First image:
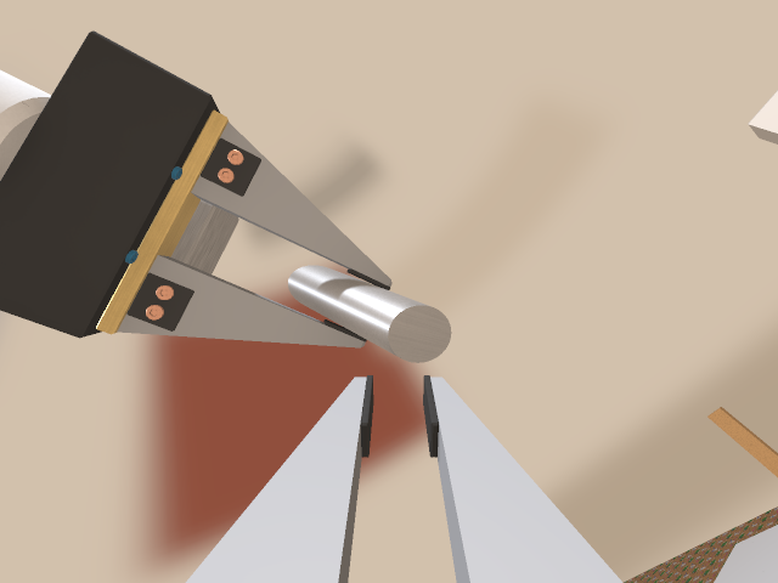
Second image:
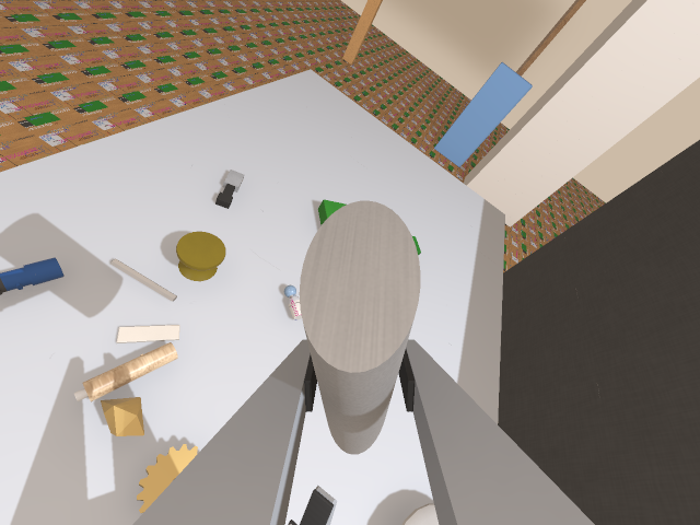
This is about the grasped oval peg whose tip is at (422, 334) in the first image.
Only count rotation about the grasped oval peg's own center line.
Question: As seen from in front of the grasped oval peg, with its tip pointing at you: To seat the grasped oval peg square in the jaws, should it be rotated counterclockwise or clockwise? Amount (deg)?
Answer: Clockwise, 5 deg
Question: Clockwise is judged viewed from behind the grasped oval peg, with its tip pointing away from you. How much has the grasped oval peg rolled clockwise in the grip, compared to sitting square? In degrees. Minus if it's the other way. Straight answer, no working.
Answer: 5
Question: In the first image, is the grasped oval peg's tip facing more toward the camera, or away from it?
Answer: Toward
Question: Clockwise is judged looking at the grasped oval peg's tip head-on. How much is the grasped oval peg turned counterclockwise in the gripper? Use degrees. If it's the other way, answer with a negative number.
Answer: 5
